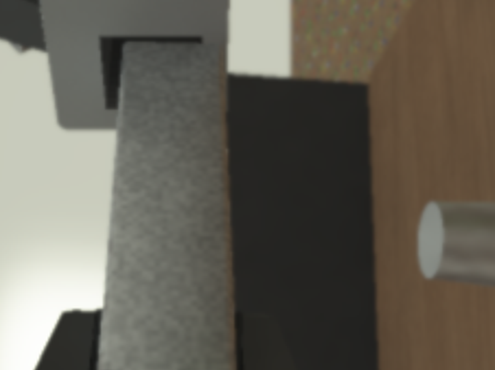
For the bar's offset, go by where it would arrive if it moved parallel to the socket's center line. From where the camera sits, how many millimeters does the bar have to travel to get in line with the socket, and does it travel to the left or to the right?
3 mm, to the left

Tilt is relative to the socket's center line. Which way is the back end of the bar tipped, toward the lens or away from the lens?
Toward the lens

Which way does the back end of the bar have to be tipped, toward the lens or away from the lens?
Away from the lens

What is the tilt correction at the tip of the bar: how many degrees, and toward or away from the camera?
6° toward the camera
